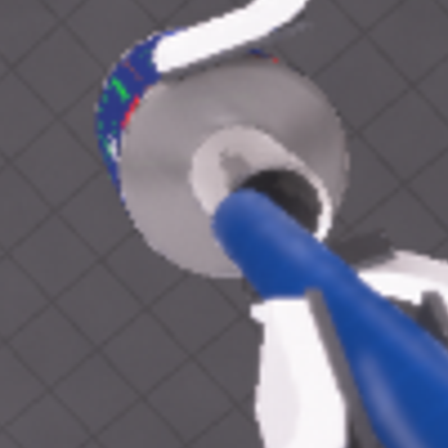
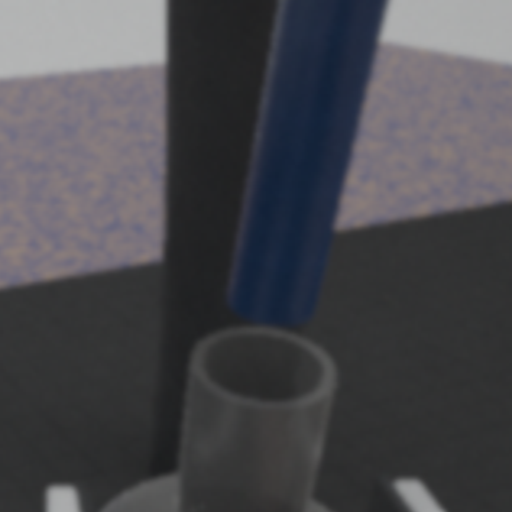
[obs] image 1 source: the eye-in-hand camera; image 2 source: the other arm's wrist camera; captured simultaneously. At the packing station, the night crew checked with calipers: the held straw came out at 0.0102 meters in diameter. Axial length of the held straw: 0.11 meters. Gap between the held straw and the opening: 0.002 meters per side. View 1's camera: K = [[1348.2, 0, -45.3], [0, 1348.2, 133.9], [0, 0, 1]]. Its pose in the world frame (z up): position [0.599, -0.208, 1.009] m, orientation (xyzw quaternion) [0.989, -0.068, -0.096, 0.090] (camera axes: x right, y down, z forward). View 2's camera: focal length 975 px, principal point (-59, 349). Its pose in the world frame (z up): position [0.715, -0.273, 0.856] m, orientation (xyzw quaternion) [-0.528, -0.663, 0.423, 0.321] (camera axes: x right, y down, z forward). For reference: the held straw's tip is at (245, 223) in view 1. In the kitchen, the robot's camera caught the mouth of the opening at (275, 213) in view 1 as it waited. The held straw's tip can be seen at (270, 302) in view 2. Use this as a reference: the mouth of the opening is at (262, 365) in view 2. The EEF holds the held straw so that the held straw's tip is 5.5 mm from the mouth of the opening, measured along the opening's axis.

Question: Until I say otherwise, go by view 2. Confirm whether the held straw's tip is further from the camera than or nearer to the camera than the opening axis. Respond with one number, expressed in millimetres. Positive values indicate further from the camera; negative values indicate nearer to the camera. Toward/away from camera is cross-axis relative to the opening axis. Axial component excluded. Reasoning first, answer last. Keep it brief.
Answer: View 2: leading end at (270, 302), opening at (262, 365)
View 1: leading end at (245, 223), opening at (275, 213)
Let g be the gap along the axis, d the offset away from view 2's camera, and s the offset to the right in view 2
s ≈ -0.2 mm
In view 2 it looks 7.7 mm out along the axis: 0.82 g + 0.57 d = 7.7
In view 1 it looks -1.7 mm out along the axis: 0.31 g - 0.63 d - 0.72 s = -1.7
Solving: g = 5.5 mm, d = 5.6 mm
=> 5.6
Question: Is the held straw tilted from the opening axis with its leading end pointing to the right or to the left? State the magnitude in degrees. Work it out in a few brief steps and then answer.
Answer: Leading end at (270, 302)
30 mm back along its center line: (321, 59)
If it were straight, that would be at (309, 58)
The difference has a component of 12.4 px to the right
At about 10.18 px/mm, that's 12.4 / 10.18 = 1.2 mm
Its back end leans asin(1.2 / 30) = 2° that way, so its leading end points to the left
=> Left, 2°
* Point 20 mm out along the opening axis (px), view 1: (306, 245)
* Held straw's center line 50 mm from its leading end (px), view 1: (330, 310)
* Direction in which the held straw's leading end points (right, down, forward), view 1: [0.02, -0.13, 0.99]
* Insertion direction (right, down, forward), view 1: [0.02, -0.17, 0.99]
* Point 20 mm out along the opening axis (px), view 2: (286, 216)
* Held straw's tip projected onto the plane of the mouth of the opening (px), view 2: (264, 340)
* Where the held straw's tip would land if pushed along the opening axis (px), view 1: (239, 215)
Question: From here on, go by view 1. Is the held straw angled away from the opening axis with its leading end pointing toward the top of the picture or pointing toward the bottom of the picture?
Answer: Down
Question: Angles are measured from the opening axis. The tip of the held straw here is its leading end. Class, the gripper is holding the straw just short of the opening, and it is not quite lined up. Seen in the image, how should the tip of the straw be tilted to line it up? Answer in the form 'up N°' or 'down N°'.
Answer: up 2°
